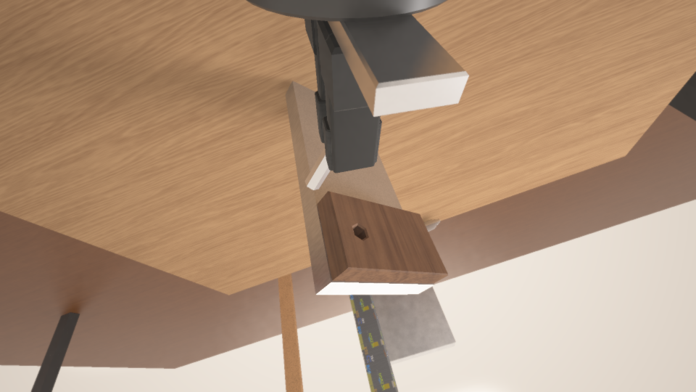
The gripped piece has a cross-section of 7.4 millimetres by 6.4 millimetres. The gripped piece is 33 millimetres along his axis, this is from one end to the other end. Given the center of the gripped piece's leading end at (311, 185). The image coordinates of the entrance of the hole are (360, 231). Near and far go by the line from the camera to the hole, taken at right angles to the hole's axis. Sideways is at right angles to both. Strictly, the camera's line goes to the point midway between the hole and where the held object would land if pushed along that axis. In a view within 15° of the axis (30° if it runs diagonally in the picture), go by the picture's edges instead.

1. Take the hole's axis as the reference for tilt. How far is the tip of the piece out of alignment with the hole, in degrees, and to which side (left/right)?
6 degrees, right
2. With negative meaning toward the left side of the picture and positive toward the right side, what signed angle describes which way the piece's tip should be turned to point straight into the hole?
-6°
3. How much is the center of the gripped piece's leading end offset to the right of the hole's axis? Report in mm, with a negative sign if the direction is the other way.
-31.9
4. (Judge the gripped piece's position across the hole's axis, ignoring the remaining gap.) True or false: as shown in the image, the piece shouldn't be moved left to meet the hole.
True
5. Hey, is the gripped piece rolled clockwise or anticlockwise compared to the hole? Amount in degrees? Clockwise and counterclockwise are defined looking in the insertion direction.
Anticlockwise, 2 deg
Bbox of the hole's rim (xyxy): [353, 224, 367, 238]
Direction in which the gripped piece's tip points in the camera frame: [-0.51, 0.72, 0.46]
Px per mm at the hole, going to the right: 2.1
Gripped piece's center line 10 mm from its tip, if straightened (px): (322, 171)
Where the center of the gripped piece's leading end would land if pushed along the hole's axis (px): (308, 189)
